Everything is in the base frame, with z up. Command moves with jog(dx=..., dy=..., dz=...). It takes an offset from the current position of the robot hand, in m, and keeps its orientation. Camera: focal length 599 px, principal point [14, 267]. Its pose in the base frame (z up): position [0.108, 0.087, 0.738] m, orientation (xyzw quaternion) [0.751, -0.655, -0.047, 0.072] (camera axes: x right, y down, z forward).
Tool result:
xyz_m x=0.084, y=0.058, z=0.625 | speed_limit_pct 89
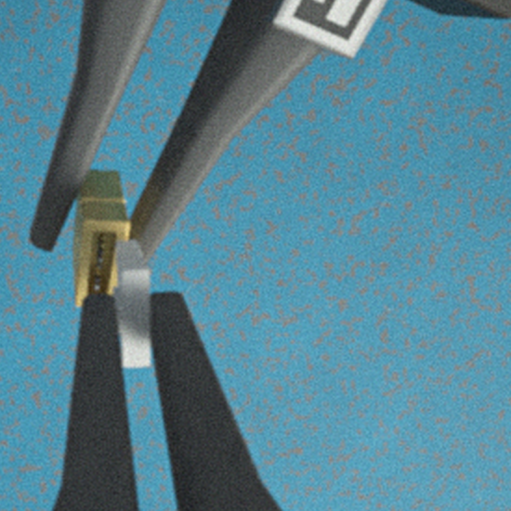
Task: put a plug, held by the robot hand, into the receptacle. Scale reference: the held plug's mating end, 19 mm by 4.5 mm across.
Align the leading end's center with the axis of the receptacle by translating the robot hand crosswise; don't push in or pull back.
jog(dx=0.000, dy=0.006, dz=0.000)
